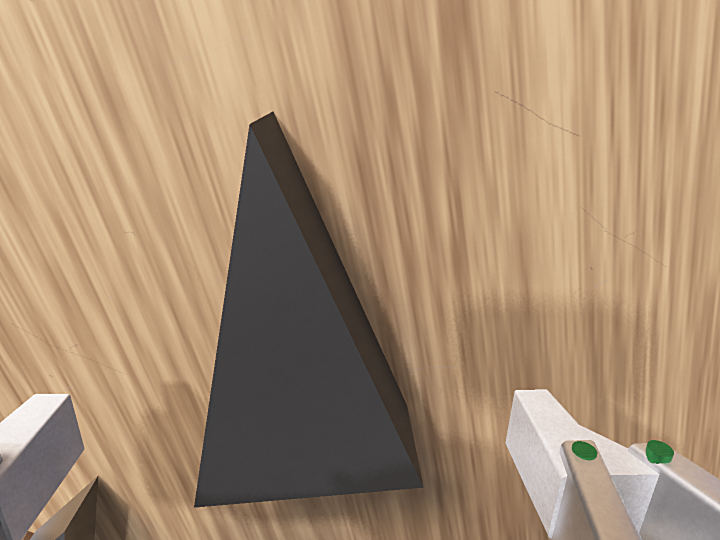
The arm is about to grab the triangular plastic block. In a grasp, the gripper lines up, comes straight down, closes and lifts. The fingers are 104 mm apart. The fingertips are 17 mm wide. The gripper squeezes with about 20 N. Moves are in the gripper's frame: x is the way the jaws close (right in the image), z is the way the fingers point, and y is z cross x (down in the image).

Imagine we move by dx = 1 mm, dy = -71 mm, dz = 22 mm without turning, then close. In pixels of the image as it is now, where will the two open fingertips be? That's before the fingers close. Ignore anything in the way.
(63, 99) and (523, 107)

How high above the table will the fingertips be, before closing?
12 mm

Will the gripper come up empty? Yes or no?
No

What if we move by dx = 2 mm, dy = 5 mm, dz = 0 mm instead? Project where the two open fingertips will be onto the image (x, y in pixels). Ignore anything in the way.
(90, 439) and (514, 434)

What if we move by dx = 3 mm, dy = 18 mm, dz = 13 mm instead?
(125, 440) and (494, 435)

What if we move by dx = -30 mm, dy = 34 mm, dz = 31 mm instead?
(55, 440) and (375, 435)
